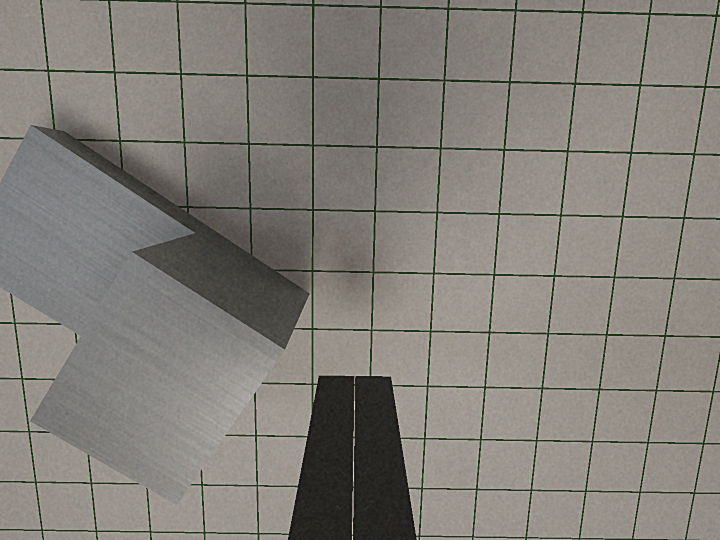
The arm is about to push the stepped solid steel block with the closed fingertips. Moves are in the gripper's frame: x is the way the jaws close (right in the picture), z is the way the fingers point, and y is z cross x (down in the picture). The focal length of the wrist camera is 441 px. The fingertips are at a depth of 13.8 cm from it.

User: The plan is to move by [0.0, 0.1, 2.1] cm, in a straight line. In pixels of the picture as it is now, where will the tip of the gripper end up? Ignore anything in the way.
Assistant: [355, 364]

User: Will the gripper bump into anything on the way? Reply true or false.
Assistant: false

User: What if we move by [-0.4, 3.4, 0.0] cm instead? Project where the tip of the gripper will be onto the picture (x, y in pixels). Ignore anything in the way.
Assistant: [340, 484]

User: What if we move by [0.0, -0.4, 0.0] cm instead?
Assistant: [354, 379]

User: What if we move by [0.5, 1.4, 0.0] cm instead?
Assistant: [370, 431]

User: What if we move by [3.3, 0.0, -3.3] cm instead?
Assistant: [491, 461]

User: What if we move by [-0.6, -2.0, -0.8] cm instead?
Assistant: [335, 342]
